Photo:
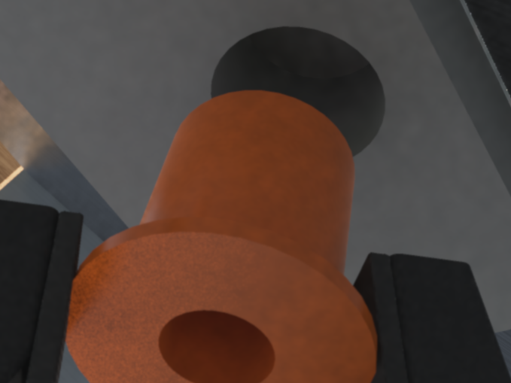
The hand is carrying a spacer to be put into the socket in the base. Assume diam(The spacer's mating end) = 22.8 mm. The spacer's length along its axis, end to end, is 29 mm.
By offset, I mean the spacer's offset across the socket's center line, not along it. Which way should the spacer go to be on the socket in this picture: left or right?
right

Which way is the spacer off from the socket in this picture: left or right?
left

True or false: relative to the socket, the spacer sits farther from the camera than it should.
True

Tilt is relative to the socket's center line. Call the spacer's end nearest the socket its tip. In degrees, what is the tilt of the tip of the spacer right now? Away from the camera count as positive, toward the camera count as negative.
+4°

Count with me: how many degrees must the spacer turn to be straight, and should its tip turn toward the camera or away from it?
4 degrees, toward the camera.

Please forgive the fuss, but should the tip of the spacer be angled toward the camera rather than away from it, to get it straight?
Yes
